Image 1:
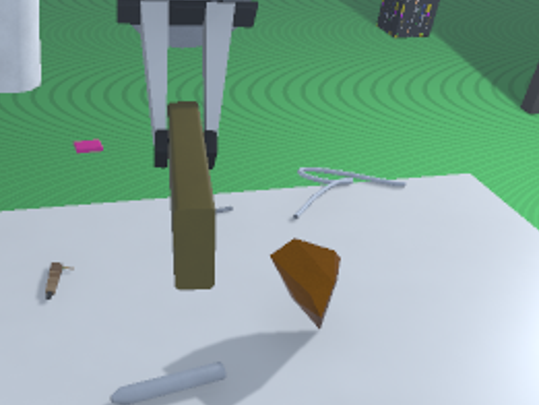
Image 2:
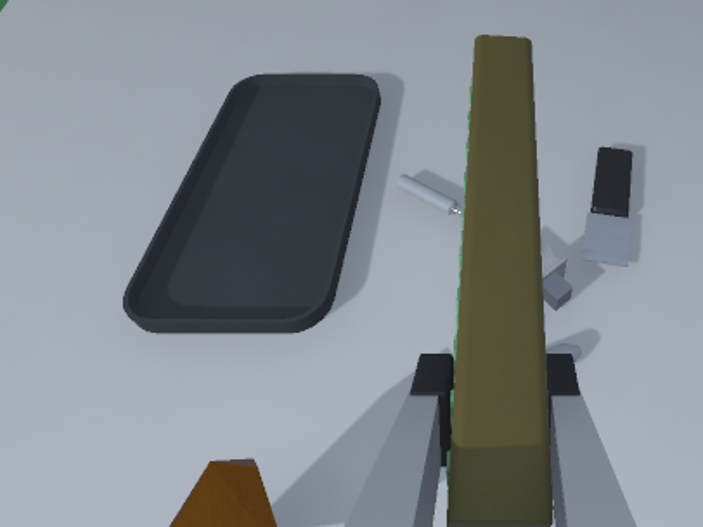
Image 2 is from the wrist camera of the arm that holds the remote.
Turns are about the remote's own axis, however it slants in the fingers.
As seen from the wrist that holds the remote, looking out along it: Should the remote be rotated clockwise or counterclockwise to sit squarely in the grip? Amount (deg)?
Counterclockwise, 4 deg

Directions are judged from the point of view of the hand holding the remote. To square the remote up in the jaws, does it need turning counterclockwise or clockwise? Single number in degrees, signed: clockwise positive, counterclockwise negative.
-4

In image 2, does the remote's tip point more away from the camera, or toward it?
Away
